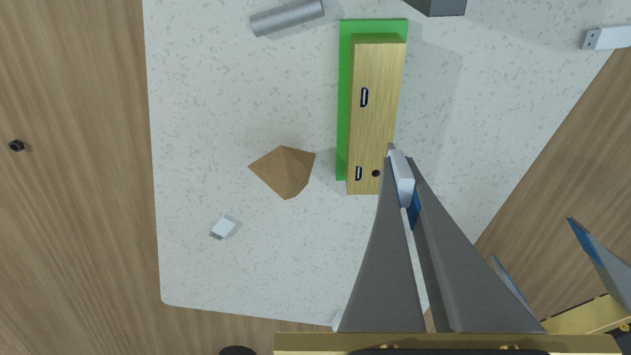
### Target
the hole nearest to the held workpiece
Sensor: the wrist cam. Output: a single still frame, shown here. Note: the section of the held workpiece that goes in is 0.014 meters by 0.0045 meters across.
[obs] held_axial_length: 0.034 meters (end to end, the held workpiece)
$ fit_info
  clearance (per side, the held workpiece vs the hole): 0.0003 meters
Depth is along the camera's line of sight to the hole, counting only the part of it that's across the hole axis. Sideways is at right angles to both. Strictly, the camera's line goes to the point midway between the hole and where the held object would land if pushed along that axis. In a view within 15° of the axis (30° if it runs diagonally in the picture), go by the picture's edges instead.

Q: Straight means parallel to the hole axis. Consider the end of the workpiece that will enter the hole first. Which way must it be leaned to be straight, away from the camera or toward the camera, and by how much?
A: Toward the camera, 2°

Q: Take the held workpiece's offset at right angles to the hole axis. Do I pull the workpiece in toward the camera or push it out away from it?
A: Pull it in toward the camera, 1.8 mm.

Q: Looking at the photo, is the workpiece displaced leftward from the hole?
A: No

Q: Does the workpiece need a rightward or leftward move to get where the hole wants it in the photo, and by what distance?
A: Leftward, 3.7 mm

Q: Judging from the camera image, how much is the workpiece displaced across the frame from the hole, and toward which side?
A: 3.7 mm toward the right
